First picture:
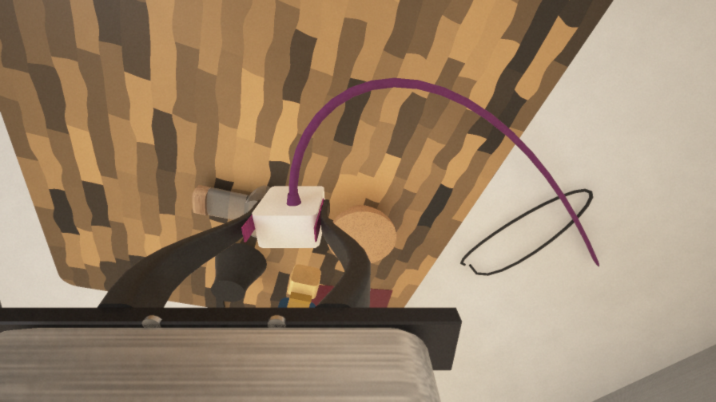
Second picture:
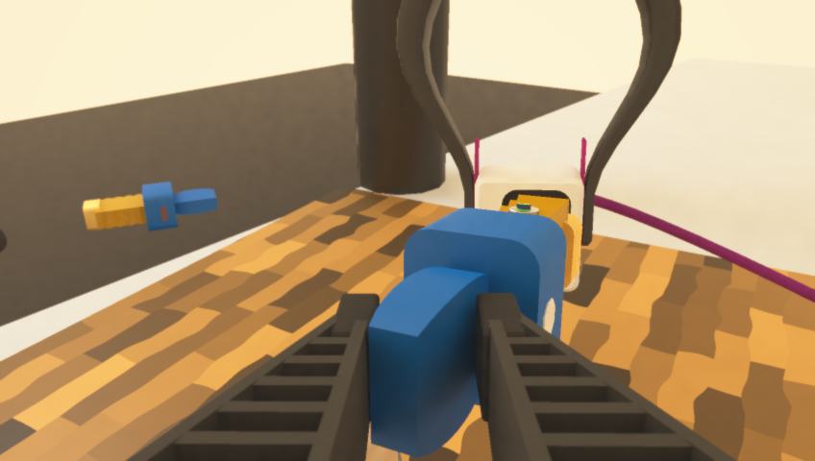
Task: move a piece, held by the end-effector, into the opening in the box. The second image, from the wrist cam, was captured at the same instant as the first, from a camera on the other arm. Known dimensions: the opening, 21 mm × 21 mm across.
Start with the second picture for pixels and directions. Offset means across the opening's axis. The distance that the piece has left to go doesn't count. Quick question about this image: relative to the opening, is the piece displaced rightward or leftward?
It's displaced rightward.

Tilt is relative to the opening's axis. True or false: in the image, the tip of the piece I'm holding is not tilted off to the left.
True

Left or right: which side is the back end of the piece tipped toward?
Left

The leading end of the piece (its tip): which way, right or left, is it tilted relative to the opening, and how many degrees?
Right, 16°

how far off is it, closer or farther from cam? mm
closer, 2.5 mm

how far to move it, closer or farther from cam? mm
farther, 2.5 mm

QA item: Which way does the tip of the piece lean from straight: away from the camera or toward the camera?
The tip leans 4° away from the camera.

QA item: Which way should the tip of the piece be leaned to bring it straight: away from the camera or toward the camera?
The tip should be leaned 4° toward the camera.
